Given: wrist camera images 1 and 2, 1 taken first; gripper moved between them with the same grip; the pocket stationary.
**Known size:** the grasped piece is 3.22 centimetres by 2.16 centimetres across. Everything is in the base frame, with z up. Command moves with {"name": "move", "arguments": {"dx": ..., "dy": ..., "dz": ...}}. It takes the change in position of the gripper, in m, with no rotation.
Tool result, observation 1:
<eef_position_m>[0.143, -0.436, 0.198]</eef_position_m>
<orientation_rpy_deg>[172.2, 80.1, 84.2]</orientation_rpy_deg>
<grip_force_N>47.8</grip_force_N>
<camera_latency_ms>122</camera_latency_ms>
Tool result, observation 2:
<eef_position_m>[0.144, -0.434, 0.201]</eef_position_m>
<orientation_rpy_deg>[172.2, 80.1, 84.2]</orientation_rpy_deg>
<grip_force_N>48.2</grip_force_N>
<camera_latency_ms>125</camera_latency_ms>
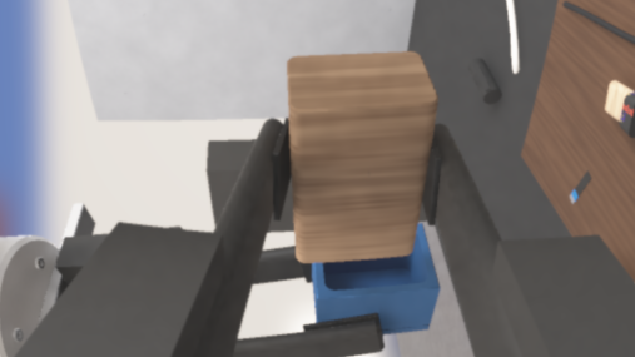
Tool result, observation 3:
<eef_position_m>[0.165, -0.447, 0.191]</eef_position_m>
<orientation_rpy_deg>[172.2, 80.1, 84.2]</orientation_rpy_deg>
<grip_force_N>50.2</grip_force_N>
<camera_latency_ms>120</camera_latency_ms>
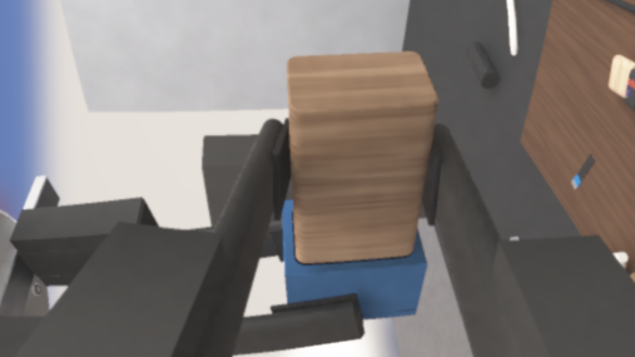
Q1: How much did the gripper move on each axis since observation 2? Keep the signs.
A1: [0.021, -0.013, -0.010]
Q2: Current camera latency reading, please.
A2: 120 ms
